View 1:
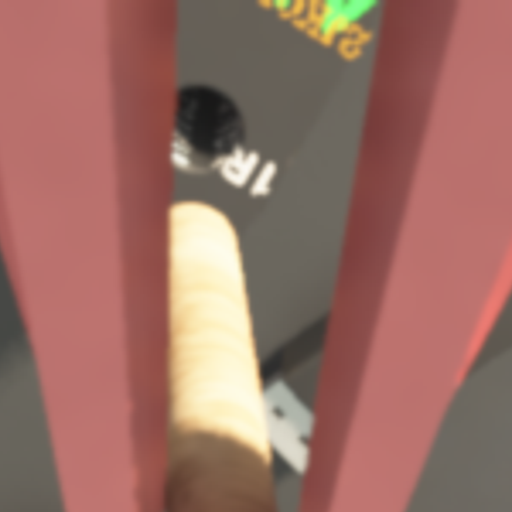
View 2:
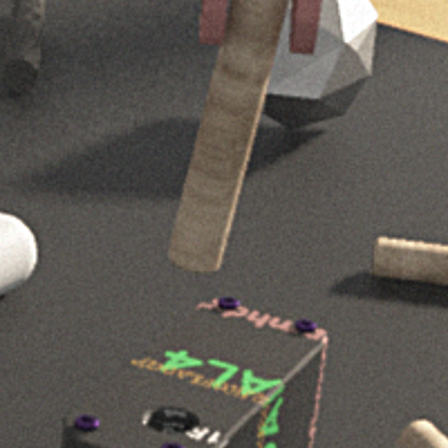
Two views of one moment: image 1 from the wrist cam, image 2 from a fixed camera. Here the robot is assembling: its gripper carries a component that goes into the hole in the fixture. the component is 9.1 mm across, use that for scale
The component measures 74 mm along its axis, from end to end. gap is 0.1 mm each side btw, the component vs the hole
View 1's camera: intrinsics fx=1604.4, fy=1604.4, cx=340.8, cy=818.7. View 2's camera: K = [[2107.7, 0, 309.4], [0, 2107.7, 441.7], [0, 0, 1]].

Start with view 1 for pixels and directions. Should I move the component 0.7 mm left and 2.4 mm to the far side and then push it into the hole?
No. Tilt the component's back end 8° left, pivoting on its tip. Then make that move, and guide it straight in.
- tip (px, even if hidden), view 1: (188, 245)
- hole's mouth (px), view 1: (199, 129)
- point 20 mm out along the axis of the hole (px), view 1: (185, 216)
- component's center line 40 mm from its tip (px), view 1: (218, 490)
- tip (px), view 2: (192, 263)
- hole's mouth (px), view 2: (171, 420)
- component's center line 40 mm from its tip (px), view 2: (248, 46)
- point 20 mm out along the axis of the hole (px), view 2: (181, 320)
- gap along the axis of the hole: 30.0 mm
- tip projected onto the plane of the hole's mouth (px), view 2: (177, 414)
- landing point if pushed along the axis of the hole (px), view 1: (209, 109)
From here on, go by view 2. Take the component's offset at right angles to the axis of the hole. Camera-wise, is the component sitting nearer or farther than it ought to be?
farther
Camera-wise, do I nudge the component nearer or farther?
nearer
